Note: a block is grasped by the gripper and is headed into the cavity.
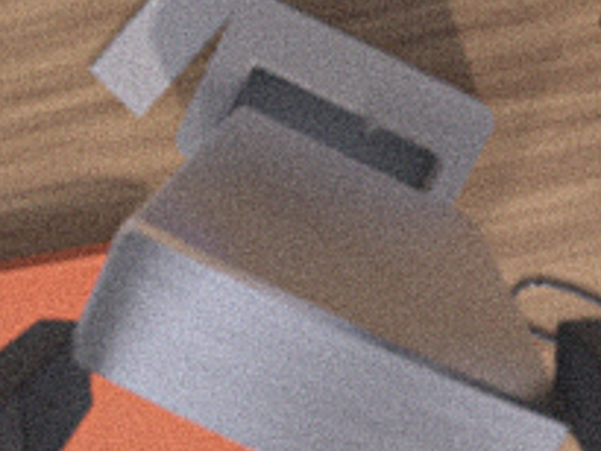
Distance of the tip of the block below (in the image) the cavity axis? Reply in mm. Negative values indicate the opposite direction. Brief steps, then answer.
Tip at (340, 204), cavity at (329, 144)
Gap along the axis ≈ 52.4 mm
Pushed straight in, it lands at (345, 153)
Its miss has a component of 9.1 px toward the bottom of the picture
Scale that way ≈ 3.68 px/mm
Offset = 9.1 / 3.68 = 2.5 mm
=> 2.5
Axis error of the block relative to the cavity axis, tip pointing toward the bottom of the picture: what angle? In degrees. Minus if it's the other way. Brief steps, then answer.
Tip at (340, 204)
50 mm back along its center line: (331, 290)
If it were straight, that would be at (331, 290)
The difference has a component of 0.0 px toward the top of the picture
At about 6.28 px/mm, that's 0.0 / 6.28 = 0.0 mm
Its tail end leans asin(0.0 / 50) = 0° that way
=> 0
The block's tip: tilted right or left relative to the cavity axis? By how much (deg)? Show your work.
Tip at (340, 204)
50 mm back along its center line: (331, 290)
If it were straight, that would be at (331, 290)
The difference has a component of 0.0 px right
At about 6.8 px/mm, that's 0.0 / 6.8 = 0.0 mm
Its tail end leans asin(0.0 / 50) = 0° that way
=> 0°
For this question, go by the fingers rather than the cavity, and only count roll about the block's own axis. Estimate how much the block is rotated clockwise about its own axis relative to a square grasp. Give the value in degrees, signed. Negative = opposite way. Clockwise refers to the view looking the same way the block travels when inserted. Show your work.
Across its tip, its midline runs from (223, 146) to (454, 258)
Square in the fingers, that would run from (211, 201) to (469, 204)
So it's rolled about 26° clockwise
=> 26
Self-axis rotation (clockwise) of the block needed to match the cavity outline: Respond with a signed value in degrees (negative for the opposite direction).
0
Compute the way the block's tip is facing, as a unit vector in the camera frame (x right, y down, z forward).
[0.05, -0.09, 0.99]
